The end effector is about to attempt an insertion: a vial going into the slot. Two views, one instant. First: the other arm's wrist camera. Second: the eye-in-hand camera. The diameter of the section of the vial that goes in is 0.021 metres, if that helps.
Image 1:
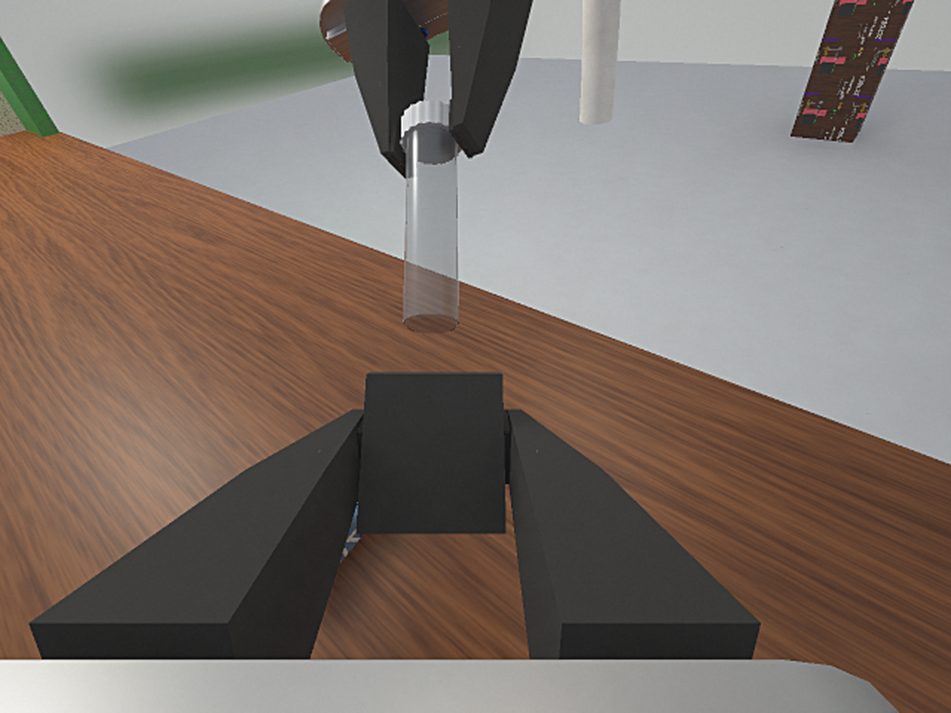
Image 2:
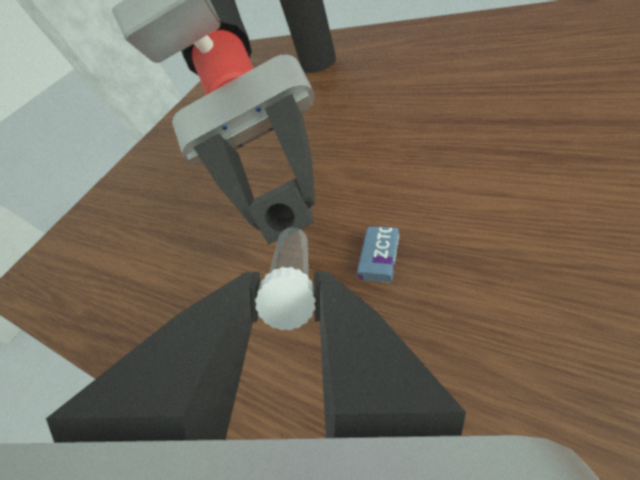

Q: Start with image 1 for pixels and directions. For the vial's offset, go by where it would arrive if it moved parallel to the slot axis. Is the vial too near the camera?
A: No
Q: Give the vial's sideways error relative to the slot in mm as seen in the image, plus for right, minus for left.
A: -4.3 mm
